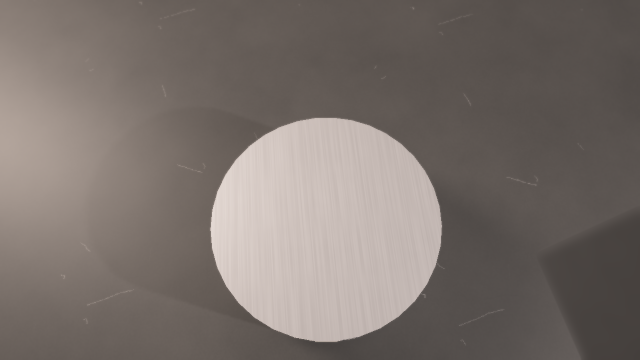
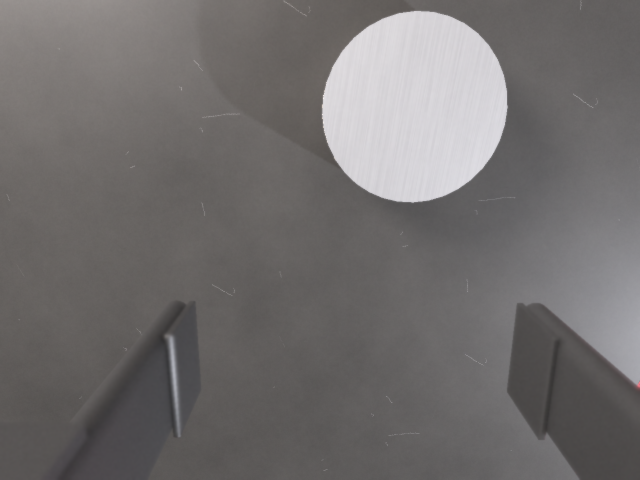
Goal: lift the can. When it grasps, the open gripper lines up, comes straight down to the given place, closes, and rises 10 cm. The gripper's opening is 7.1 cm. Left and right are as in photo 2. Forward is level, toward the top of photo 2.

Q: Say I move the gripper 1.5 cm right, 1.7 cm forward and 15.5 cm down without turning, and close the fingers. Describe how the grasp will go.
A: A finger hits the can on the way in.

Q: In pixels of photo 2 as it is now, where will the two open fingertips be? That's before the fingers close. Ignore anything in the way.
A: (298, 179) and (432, 180)
